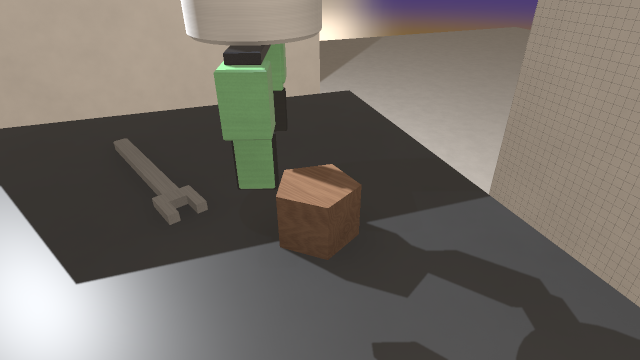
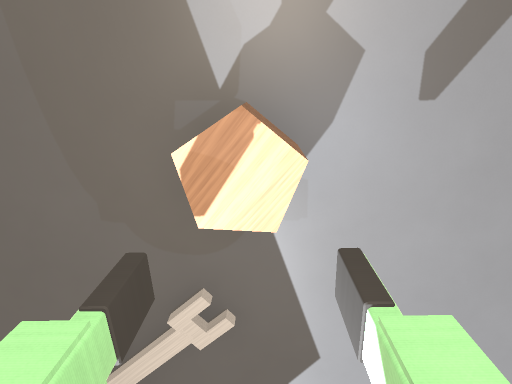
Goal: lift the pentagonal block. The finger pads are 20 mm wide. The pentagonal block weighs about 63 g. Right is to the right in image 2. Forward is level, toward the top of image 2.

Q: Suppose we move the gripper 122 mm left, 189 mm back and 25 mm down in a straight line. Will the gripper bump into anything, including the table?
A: No
